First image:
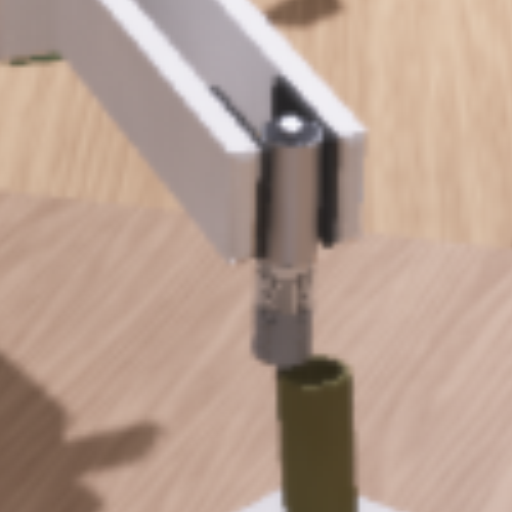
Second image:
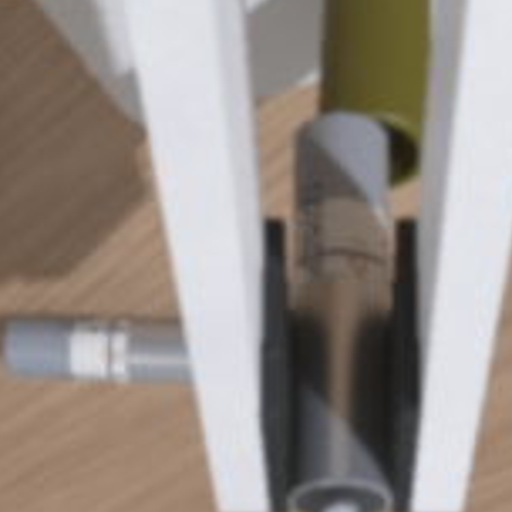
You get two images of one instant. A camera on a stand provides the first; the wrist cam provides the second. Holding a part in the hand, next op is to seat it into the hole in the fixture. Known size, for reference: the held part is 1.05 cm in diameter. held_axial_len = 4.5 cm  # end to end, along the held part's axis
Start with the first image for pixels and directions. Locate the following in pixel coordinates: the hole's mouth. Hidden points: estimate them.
(313, 370)

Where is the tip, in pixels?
(281, 352)

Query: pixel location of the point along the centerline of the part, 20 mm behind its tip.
(285, 254)

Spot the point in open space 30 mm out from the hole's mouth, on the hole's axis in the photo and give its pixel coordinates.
(304, 213)

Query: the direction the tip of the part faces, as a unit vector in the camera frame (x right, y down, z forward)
[-0.08, 0.78, 0.62]

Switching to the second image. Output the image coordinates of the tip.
(340, 138)

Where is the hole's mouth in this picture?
(372, 155)

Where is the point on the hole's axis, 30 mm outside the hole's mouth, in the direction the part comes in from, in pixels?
(365, 371)

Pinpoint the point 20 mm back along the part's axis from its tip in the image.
(340, 294)

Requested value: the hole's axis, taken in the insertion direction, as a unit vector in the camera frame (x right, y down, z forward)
[0.04, -0.84, 0.54]

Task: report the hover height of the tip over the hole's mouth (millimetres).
2.1

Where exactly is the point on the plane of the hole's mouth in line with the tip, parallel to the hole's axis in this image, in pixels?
(340, 123)

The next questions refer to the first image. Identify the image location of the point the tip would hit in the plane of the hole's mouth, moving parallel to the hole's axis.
(282, 363)

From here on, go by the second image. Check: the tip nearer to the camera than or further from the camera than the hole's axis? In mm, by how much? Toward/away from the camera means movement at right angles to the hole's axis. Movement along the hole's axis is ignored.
5.1 mm nearer

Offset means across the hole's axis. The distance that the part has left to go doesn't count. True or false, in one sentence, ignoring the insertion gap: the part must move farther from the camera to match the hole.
True, it must move farther from the camera.

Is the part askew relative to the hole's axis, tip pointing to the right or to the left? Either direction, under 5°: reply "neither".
neither

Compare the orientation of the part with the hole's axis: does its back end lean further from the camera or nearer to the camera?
Further

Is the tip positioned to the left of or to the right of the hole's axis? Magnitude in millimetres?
3.7 mm left

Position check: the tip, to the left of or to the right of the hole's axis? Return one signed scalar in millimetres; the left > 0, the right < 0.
3.7

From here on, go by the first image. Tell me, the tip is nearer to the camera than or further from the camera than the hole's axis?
Further

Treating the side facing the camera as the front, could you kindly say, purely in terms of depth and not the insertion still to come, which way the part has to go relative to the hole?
Toward the front

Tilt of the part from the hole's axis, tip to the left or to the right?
Left

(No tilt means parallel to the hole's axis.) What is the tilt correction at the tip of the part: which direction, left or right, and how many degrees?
Right, 5°

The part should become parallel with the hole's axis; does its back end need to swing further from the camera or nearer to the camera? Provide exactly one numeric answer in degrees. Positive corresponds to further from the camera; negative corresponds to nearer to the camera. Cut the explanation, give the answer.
6

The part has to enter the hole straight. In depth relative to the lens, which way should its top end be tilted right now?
Away from the lens
